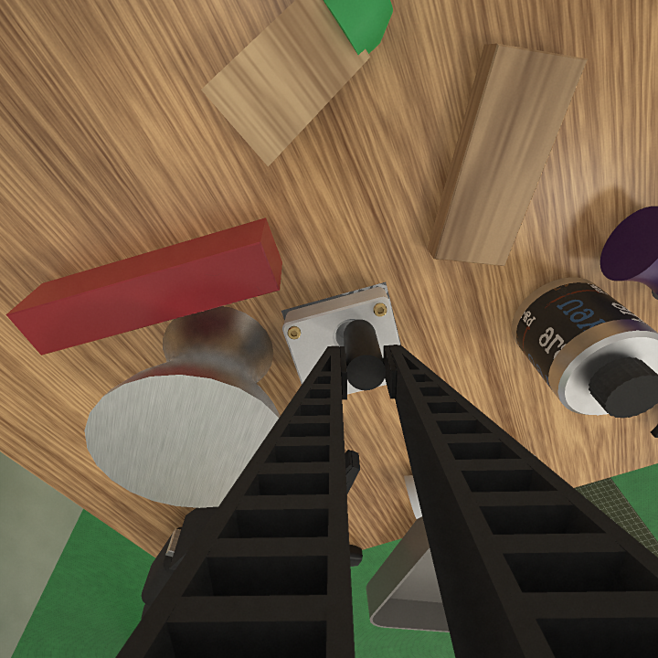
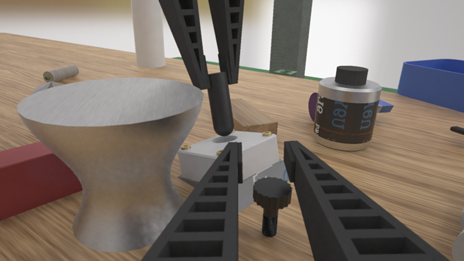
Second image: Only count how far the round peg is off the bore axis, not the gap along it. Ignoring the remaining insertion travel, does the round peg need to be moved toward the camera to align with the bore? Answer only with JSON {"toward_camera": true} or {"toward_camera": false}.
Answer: {"toward_camera": true}
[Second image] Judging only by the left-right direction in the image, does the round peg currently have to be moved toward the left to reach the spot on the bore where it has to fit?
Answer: Yes
